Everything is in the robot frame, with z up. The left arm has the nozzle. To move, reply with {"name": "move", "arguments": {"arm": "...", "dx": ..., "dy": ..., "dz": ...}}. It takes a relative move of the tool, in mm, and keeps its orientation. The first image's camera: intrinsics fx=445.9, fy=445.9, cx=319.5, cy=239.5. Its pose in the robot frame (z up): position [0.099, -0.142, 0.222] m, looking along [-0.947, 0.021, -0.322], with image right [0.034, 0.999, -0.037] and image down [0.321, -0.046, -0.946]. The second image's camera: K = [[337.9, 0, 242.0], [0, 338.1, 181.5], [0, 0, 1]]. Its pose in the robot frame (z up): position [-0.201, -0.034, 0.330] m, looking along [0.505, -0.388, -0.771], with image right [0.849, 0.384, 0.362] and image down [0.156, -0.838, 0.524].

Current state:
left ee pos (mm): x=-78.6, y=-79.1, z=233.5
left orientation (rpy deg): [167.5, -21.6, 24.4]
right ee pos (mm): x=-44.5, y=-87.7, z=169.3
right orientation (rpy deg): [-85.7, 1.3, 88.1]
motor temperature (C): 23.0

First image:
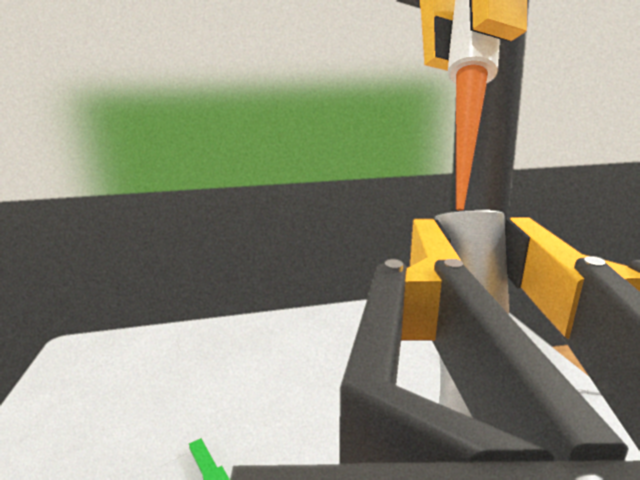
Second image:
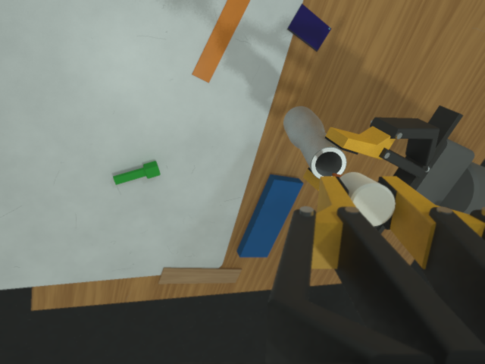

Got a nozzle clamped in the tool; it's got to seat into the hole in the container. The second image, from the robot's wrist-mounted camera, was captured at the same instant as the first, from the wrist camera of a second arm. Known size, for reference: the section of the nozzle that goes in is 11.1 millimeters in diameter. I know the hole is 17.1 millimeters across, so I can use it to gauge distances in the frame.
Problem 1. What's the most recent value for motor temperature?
23.0 C
